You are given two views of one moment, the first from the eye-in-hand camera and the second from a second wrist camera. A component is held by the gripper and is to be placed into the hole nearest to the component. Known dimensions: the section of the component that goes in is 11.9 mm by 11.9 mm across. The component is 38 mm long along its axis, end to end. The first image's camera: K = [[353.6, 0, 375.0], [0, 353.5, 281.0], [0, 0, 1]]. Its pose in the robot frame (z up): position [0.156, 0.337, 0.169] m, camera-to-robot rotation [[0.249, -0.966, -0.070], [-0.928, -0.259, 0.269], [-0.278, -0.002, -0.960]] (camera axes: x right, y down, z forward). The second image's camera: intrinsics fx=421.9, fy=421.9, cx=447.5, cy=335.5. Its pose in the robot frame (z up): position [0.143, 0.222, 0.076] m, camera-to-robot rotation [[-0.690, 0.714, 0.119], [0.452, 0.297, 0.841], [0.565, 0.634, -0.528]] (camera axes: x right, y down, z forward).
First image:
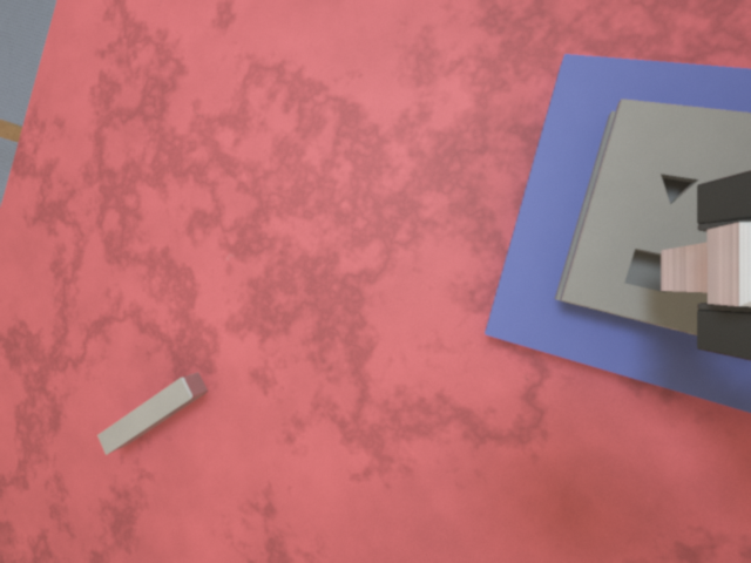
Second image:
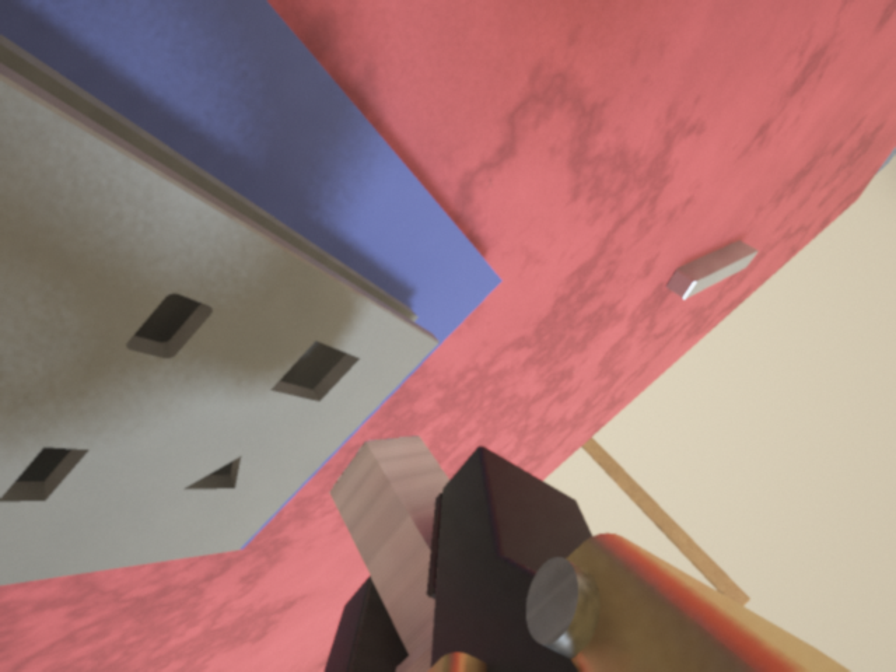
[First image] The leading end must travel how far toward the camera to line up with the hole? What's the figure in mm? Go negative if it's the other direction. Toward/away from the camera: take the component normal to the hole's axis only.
0

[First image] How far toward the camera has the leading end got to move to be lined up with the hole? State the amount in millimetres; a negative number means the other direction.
0
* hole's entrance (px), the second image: (317,373)
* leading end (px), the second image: (374,459)
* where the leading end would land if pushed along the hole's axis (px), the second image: (320,370)
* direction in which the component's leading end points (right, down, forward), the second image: [-0.56, -0.64, 0.53]
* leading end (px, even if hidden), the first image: (684,270)
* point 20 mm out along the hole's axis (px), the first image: (681,268)
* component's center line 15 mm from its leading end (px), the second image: (421,540)
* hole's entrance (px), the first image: (650,270)

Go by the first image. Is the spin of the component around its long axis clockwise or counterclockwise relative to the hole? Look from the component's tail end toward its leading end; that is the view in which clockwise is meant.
counterclockwise

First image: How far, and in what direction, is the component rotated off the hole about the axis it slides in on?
15.0 degrees counterclockwise
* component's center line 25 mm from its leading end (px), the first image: (747,266)
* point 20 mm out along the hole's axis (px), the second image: (365,454)
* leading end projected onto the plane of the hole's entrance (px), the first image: (649,272)
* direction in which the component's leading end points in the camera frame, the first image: [0.27, 0.01, 0.96]
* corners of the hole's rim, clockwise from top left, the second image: (315,340), (360,358), (319,401), (270,390)
